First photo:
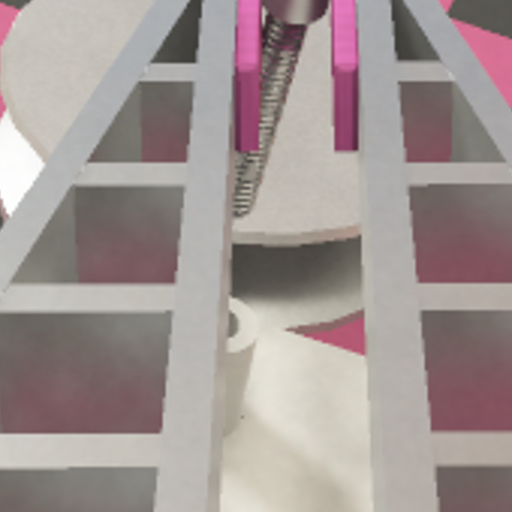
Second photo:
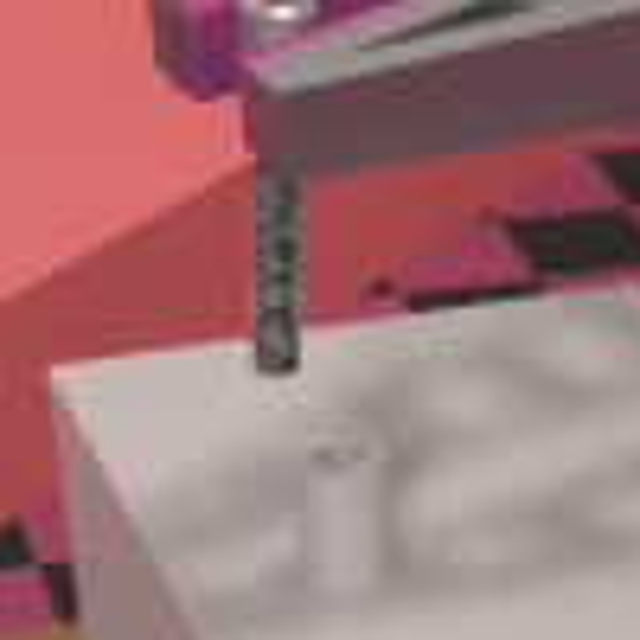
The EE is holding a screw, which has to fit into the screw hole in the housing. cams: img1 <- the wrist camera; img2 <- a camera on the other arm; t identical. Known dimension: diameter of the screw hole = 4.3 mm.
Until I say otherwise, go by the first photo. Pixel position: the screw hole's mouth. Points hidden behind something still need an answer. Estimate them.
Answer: (218, 323)
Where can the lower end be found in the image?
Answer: (233, 205)
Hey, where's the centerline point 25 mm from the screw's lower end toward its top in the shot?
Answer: (288, 16)
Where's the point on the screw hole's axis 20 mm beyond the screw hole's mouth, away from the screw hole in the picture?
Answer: (248, 160)
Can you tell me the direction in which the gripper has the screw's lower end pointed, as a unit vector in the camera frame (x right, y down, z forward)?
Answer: [-0.22, 0.77, 0.60]
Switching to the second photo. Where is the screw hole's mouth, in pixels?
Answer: (339, 456)
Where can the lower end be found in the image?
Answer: (275, 369)
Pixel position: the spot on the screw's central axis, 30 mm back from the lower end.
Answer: (277, 9)
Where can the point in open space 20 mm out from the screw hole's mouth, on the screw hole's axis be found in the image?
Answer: (322, 242)
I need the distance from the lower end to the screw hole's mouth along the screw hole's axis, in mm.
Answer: 10.0 mm
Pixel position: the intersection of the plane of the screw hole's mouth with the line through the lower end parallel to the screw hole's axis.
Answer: (284, 475)
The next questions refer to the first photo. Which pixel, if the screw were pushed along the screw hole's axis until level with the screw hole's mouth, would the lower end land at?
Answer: (218, 283)
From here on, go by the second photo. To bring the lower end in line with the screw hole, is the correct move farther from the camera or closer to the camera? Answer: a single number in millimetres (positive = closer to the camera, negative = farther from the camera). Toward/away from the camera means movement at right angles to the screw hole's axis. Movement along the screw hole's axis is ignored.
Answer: -2.9
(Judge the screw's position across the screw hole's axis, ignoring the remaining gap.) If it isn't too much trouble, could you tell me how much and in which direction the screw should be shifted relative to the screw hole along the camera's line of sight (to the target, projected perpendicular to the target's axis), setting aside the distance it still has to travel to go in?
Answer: 2.9 mm away from the camera
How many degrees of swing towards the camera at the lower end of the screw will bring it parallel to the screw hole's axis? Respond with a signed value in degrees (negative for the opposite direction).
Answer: -7
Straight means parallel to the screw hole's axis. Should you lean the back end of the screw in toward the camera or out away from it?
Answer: toward
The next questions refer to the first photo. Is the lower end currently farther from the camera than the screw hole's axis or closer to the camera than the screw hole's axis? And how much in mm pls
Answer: Farther, 5.4 mm
